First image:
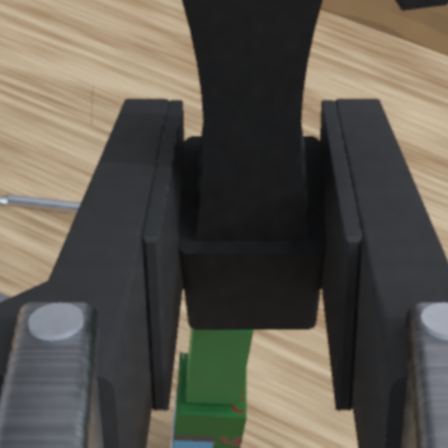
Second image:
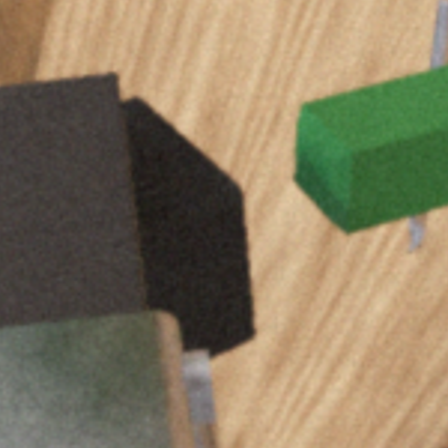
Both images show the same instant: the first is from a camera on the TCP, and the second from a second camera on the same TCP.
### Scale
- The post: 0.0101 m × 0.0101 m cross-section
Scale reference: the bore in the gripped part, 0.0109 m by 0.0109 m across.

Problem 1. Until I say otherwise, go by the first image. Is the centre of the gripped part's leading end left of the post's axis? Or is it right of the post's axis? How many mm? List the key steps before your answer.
Leading end at (252, 273), post at (224, 300)
Gap along the axis ≈ 15.6 mm
Pushed straight on, it lands at (242, 328)
Its miss has a component of 22.0 px right
Scale that way ≈ 5.99 px/mm
Offset = 22.0 / 5.99 = 3.7 mm
=> right, 3.7 mm

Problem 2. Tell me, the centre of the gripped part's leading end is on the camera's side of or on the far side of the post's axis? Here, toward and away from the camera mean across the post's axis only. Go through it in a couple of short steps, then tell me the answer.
The first image: leading end at (252, 273), post at (224, 300)
The second image: leading end at (196, 215), post at (311, 172)
Let g be the gap along the axis, d the offset away from the first image's camera, and s the offset to the right in the first image
s ≈ 3.7 mm
In the first image it looks 4.6 mm out along the axis: 0.56 g + 0.83 d - 0.02 s = 4.6
In the second image it looks 11.6 mm out along the axis: 0.91 g + 0.29 d - 0.31 s = 11.6
Solving: g = 15.6 mm, d = -4.9 mm
=> camera's side

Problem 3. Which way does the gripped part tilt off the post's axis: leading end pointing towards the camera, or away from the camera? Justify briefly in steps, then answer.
If it were straight, the gripped part would be seen about 36° from end-on
It's seen about 29° from end-on
Its tail end leans 36 - 29 = 7° towards the camera, so its leading end points away from the camera
=> away

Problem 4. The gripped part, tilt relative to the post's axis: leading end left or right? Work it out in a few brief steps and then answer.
Leading end at (252, 273)
50 mm back along its center line: (252, 48)
If it were straight, that would be at (297, 17)
The difference has a component of 39.7 px left
At about 8.95 px/mm, that's 39.7 / 8.95 = 4.4 mm
Its tail end leans asin(4.4 / 50) = 5° that way, so its leading end points right
=> right

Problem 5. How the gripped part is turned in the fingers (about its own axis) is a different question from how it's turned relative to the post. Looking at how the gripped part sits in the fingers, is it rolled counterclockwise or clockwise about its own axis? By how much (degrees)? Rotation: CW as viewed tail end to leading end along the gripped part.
0 deg
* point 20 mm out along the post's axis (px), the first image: (235, 227)
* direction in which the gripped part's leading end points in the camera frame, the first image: [0.00, 0.60, 0.80]
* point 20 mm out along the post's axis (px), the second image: (131, 221)
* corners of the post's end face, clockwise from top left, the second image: (295, 124), (331, 161), (328, 220), (293, 182)
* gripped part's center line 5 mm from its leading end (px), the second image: (151, 235)
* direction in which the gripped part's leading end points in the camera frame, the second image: [0.88, -0.36, 0.30]
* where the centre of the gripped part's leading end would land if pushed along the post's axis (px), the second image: (339, 175)
